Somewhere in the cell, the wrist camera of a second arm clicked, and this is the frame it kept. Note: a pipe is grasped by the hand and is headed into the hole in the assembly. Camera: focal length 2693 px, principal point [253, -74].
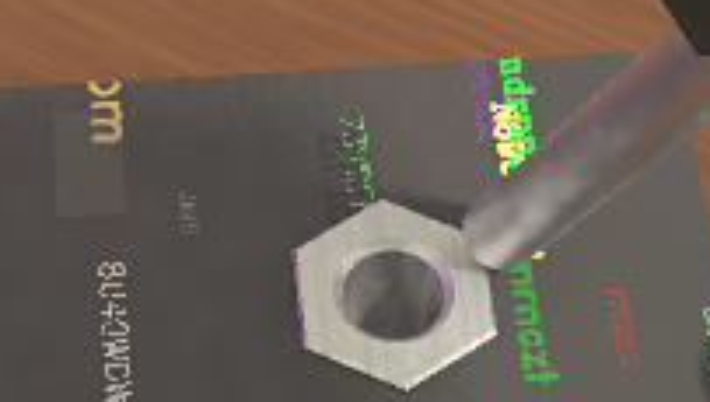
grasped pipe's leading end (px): [501, 231]
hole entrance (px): [393, 289]
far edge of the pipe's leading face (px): [508, 194]
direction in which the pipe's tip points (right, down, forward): [-0.22, 0.35, 0.91]
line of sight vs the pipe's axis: 23 degrees
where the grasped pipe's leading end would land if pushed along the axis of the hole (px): [498, 249]
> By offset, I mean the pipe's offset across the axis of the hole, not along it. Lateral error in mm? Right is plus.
10 mm
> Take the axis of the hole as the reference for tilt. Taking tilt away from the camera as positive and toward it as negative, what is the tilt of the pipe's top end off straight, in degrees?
-16°
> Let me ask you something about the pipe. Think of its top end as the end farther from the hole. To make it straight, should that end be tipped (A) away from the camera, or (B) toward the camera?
A
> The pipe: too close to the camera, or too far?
Too far
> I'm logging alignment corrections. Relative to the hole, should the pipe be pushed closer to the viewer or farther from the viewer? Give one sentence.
It should be pushed closer to the viewer.
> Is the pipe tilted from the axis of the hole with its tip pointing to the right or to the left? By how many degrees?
14 degrees left
